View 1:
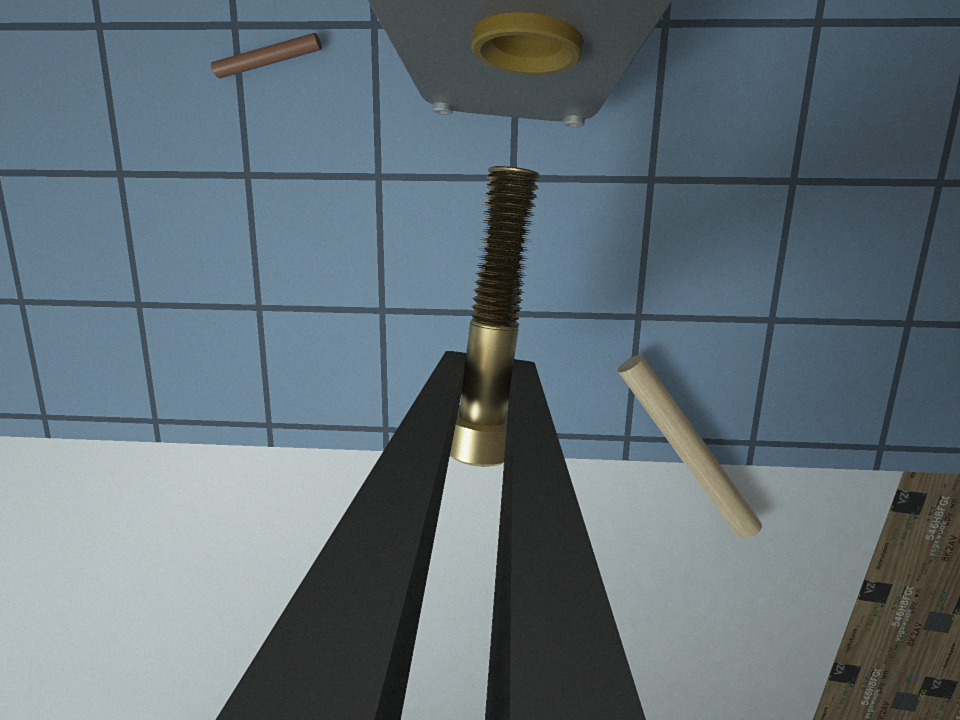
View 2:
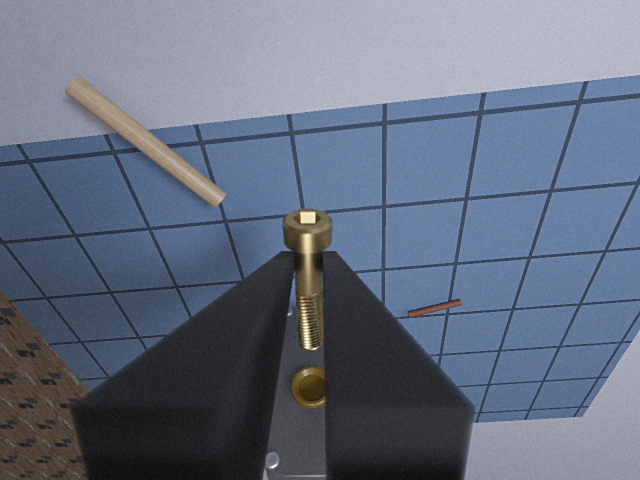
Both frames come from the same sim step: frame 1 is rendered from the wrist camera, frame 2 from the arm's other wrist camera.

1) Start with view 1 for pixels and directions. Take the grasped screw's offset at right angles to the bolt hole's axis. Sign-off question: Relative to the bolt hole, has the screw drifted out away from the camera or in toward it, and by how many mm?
Out away from the camera, 10.4 mm

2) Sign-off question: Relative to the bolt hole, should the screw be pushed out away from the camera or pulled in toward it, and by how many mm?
In toward the camera, 10.4 mm
